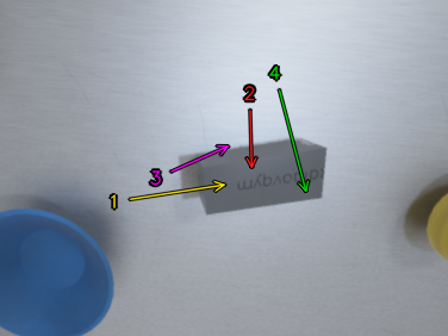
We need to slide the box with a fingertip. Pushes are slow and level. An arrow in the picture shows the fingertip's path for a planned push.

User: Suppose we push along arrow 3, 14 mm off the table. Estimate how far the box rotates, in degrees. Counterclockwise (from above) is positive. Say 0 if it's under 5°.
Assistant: -20
